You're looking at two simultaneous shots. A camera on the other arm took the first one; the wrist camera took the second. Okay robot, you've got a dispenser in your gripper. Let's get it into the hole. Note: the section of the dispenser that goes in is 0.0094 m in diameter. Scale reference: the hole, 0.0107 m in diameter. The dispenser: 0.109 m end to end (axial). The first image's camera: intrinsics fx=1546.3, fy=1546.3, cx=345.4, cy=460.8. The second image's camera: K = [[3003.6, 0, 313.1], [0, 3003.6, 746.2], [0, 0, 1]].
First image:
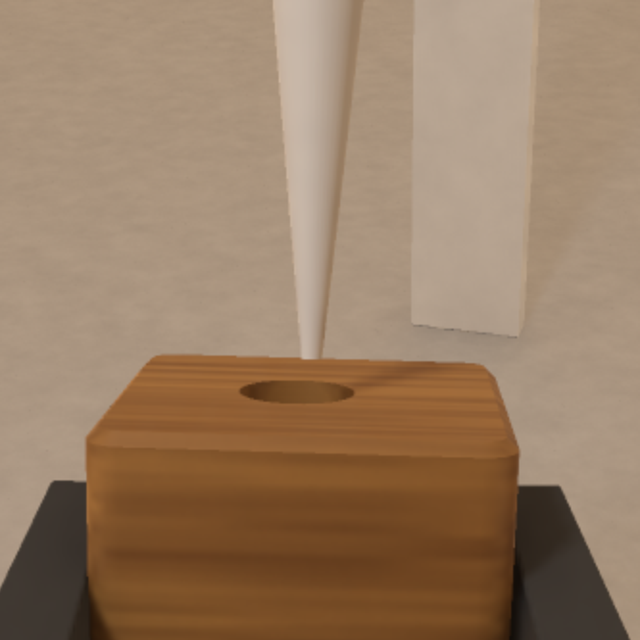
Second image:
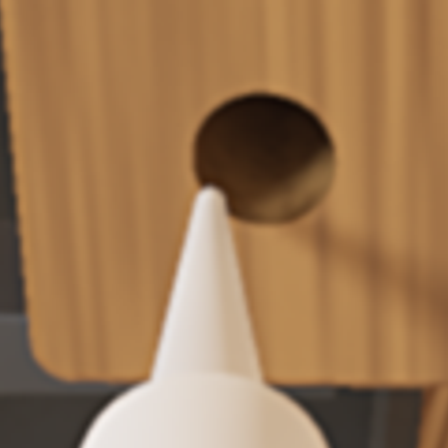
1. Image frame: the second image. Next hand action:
Swing the dispenser's back end 5 deg left, pivoting on its tip. Move the dispenser 3.2 mm right and 2.2 mm toward the camera. Then slide it straight in.
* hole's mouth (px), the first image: (297, 391)
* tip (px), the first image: (311, 358)
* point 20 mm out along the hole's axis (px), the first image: (300, 172)
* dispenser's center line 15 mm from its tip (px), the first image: (314, 188)
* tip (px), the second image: (210, 201)
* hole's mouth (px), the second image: (264, 159)
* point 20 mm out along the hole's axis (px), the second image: (238, 289)
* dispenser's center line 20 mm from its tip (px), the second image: (208, 333)
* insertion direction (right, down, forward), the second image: [0.07, -0.59, 0.80]
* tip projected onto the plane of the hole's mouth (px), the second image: (215, 177)
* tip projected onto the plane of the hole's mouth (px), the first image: (310, 400)
